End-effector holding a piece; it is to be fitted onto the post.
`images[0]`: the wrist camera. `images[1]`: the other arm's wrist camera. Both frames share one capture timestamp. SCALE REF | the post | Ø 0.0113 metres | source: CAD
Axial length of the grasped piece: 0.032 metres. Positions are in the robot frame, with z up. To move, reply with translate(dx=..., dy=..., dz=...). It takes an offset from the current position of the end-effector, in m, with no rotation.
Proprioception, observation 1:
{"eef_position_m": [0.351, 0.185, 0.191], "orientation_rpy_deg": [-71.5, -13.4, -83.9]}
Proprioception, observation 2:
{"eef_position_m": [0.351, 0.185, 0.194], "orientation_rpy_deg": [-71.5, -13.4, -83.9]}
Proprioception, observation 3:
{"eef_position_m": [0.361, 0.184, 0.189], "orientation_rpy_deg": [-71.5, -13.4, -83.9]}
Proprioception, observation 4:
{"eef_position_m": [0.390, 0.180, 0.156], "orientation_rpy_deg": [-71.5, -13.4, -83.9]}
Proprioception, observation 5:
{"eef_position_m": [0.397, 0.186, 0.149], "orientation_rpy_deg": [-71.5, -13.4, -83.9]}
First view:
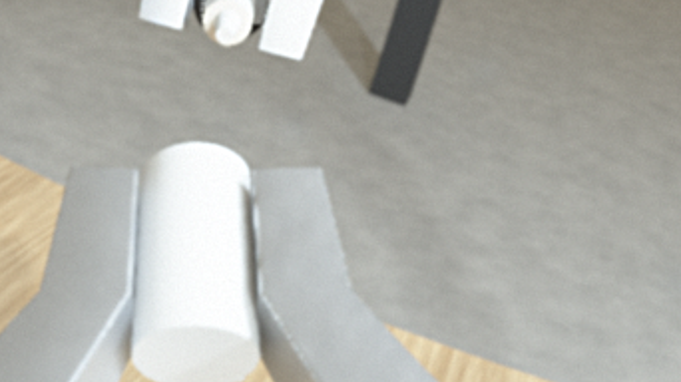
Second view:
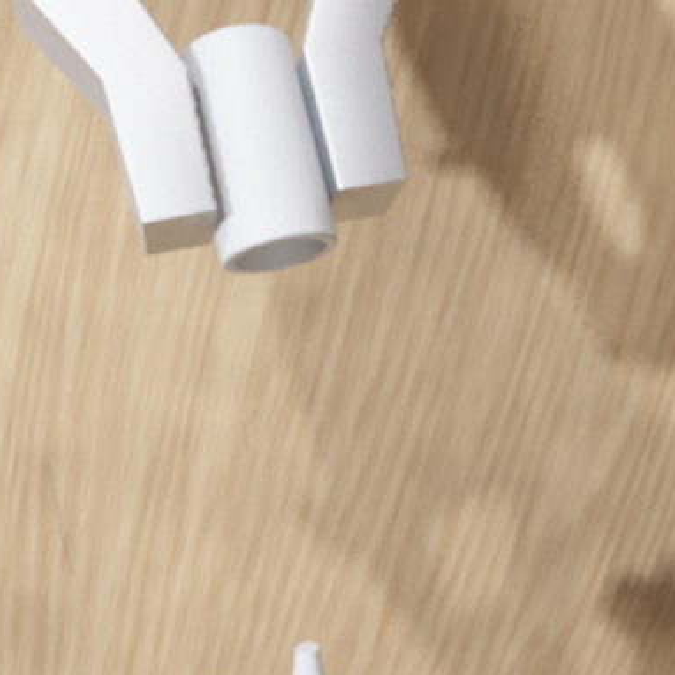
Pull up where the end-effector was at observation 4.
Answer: [0.390, 0.180, 0.156]
